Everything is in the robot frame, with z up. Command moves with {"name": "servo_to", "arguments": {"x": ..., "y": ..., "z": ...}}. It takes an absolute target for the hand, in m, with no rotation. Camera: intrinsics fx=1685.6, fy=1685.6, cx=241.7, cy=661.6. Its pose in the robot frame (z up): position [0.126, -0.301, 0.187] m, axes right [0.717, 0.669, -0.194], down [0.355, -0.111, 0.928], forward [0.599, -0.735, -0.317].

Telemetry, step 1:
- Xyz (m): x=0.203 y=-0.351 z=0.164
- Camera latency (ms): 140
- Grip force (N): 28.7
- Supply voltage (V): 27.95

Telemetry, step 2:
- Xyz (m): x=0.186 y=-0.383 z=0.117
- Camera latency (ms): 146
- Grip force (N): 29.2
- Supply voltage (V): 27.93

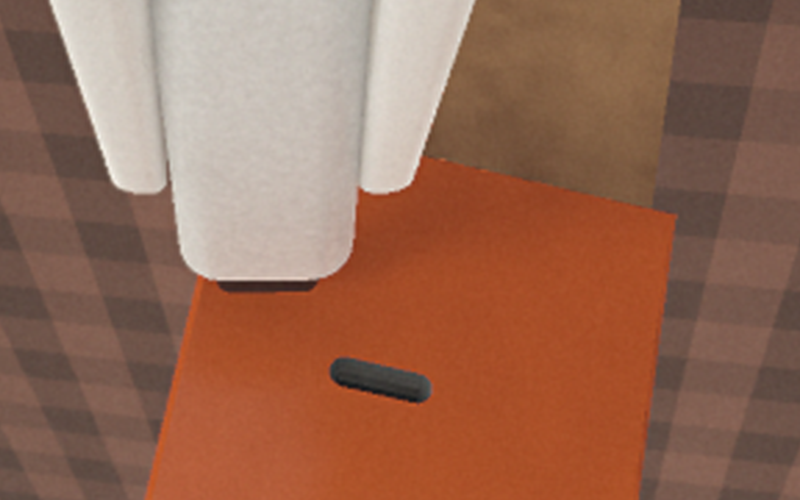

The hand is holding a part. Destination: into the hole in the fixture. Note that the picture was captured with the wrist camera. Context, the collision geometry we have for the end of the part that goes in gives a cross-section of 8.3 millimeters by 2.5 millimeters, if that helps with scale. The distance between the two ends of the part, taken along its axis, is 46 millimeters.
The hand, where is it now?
x=0.186 y=-0.383 z=0.117

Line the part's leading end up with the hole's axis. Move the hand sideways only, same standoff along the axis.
{"name": "servo_to", "arguments": {"x": 0.195, "y": -0.377, "z": 0.122}}
